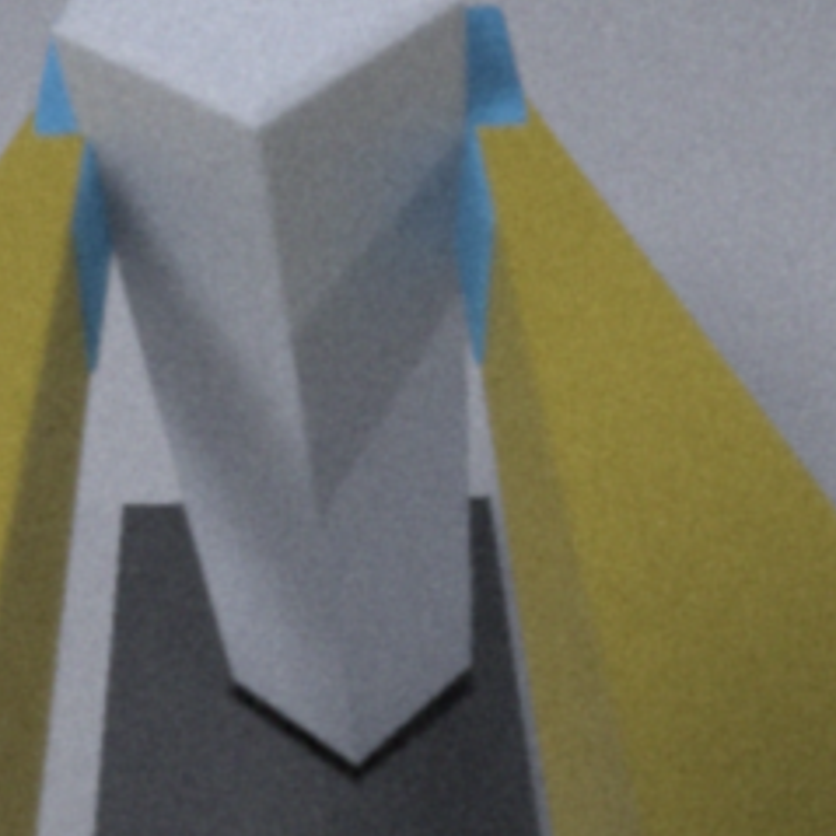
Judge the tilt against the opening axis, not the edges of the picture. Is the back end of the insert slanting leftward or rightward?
It slants leftward.
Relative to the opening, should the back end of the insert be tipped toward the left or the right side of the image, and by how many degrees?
Toward the right side, 4.0 degrees
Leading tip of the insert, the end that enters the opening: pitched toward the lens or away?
Away
